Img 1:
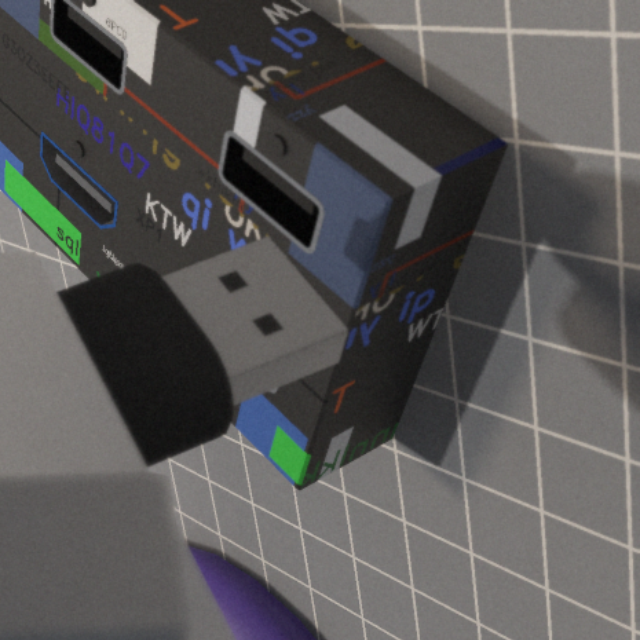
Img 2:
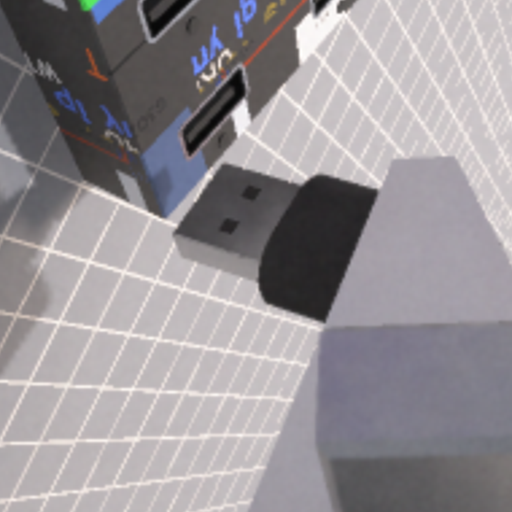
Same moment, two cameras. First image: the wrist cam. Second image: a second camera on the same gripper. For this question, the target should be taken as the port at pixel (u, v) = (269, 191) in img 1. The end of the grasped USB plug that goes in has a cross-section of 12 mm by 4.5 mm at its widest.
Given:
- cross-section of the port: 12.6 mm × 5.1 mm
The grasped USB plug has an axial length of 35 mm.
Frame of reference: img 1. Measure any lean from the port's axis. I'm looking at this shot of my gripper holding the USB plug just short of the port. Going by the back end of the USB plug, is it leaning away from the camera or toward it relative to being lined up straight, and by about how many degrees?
Away from the camera, 7°
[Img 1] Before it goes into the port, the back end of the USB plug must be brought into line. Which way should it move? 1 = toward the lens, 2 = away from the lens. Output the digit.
1
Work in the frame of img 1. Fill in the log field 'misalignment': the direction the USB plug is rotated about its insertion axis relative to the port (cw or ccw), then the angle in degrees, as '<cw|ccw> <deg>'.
cw 2
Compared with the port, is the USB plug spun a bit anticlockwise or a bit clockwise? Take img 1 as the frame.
clockwise
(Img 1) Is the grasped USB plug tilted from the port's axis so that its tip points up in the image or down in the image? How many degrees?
4 degrees down
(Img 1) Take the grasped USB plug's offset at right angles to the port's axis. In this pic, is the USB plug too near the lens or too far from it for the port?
Too near
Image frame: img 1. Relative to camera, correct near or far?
Far
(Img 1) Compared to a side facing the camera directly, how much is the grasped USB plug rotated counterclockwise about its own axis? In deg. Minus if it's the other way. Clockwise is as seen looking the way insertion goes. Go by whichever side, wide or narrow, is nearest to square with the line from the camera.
+34
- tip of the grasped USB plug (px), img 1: [304, 297]
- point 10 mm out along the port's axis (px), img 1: [183, 230]
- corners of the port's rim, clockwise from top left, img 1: [229, 133], [321, 207], [310, 250], [221, 176]
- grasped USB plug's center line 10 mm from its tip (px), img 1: [202, 338]
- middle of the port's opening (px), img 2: [214, 111]
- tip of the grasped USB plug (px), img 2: [201, 208]
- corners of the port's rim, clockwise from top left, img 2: [240, 65], [246, 93], [188, 158], [180, 130]
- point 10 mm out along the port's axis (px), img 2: [280, 140]
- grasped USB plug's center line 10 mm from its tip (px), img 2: [276, 232]
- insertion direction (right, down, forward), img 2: [-0.86, -0.41, 0.30]
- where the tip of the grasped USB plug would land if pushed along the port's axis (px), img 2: [152, 184]
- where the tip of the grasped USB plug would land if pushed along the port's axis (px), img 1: [368, 265]
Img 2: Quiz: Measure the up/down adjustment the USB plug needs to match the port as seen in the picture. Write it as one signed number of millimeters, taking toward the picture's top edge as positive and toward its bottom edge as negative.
+11.4 mm
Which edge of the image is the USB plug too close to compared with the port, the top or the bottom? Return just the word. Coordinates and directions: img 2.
bottom
